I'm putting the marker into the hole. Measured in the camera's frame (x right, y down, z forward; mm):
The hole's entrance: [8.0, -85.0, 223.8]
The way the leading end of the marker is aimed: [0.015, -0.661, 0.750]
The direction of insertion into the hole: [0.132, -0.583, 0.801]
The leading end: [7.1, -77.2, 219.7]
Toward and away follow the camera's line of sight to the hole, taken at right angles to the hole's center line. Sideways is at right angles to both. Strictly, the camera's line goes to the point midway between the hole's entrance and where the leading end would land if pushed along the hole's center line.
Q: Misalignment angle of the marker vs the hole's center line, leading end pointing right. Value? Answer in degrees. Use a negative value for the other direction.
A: -8
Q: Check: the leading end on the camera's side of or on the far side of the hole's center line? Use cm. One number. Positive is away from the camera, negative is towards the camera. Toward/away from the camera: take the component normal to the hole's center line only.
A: 0.4
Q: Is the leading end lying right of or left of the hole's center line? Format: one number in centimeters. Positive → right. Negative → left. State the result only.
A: 0.1
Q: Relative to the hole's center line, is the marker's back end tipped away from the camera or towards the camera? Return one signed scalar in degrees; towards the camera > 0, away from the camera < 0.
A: -3
